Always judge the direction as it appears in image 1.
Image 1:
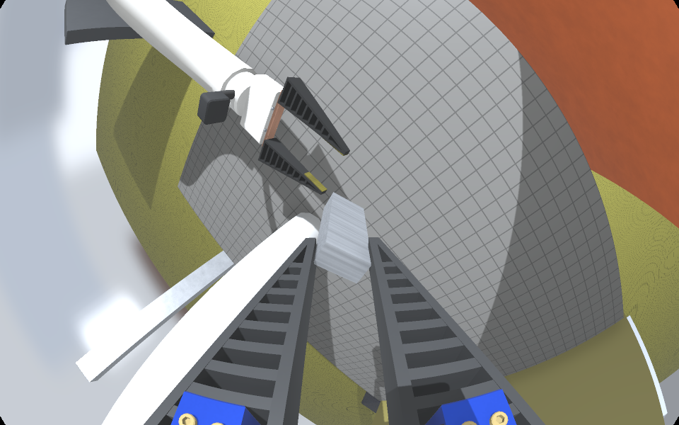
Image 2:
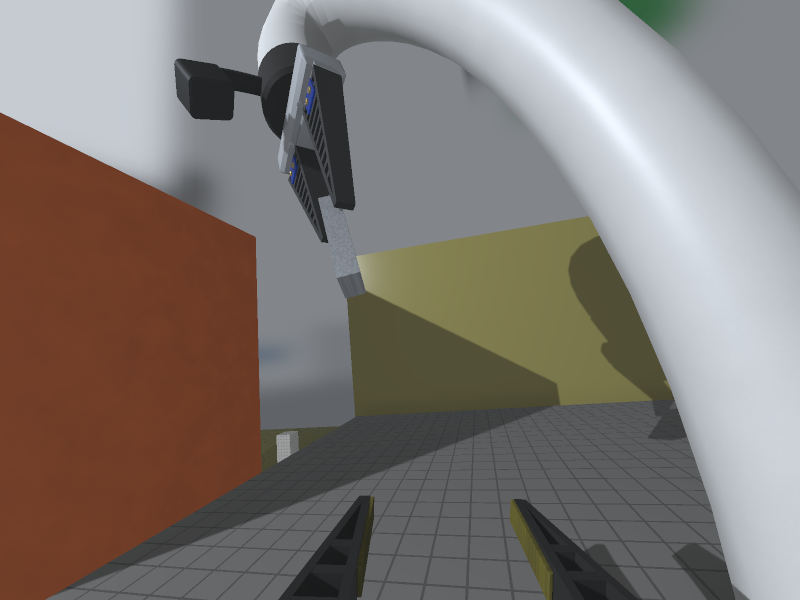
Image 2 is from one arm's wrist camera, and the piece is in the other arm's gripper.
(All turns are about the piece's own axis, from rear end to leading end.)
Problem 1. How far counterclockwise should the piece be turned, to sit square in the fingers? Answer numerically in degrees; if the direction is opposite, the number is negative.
30

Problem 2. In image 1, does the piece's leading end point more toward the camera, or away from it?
Away
